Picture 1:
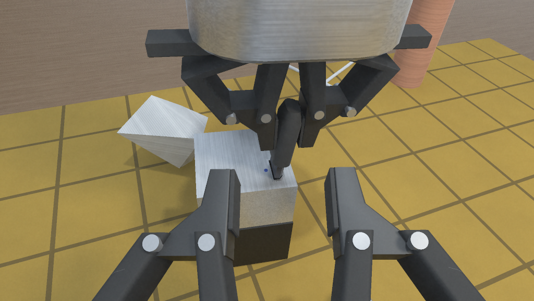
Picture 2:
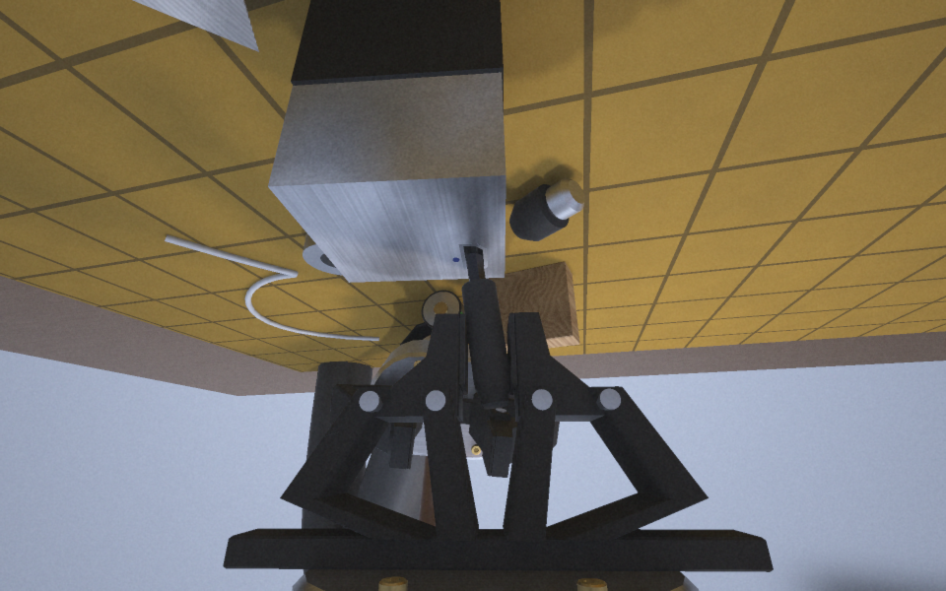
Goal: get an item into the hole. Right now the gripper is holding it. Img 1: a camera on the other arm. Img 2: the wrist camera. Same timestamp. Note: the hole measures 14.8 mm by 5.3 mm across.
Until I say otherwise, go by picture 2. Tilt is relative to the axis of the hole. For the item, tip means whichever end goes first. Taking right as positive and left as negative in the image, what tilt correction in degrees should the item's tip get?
7.2°
